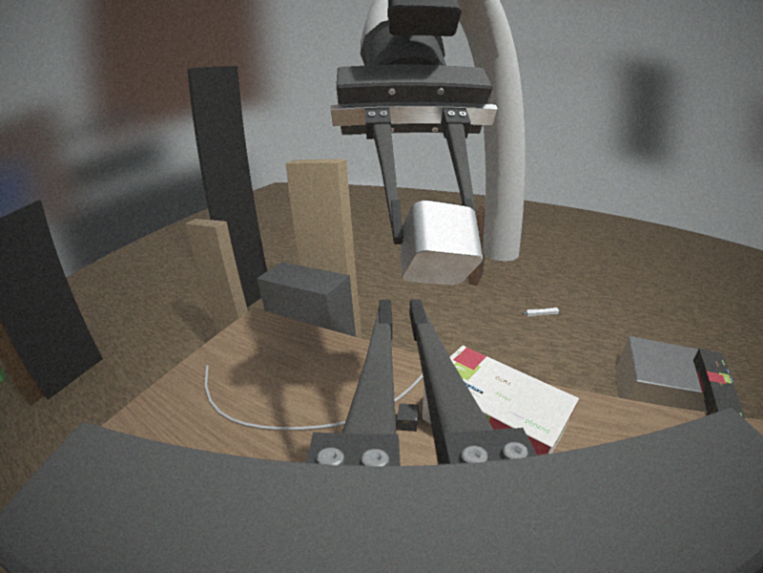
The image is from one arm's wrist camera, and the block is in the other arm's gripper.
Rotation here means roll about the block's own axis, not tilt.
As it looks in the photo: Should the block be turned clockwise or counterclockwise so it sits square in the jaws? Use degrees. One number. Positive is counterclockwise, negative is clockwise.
11.6
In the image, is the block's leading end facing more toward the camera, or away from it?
Toward
